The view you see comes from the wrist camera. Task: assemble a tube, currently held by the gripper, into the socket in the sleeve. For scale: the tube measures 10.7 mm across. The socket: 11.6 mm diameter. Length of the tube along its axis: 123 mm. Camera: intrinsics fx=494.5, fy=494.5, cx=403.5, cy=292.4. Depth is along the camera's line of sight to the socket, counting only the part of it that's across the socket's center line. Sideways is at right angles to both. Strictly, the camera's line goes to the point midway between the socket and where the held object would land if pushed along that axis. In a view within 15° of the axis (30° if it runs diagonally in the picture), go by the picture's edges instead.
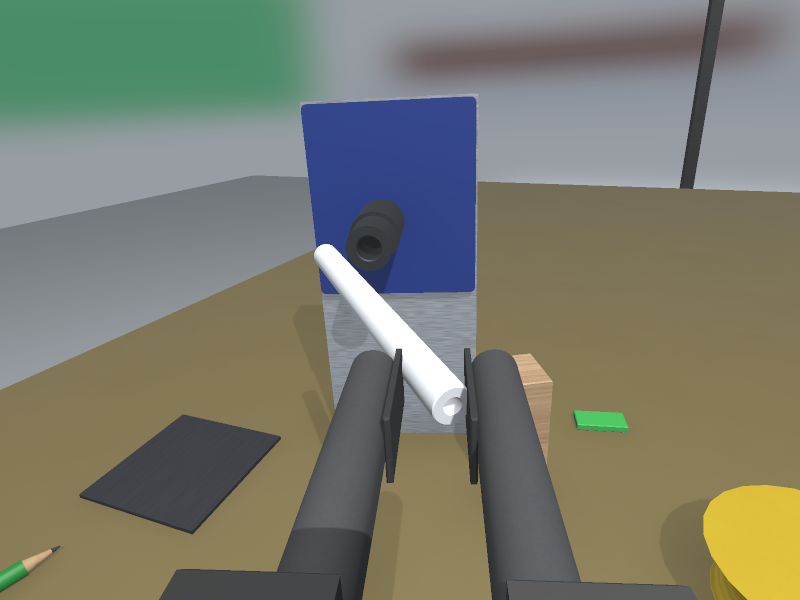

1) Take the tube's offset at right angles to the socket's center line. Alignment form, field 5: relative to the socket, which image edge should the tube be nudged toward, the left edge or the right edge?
Right edge

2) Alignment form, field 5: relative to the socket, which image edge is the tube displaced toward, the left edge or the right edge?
Left edge

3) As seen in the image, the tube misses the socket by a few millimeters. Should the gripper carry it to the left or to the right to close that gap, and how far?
To the right, 15.1 mm

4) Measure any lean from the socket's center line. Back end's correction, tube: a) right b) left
b

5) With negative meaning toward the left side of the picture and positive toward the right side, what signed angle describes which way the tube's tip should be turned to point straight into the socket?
+23°

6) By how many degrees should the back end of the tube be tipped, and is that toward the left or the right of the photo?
23°, toward the left.
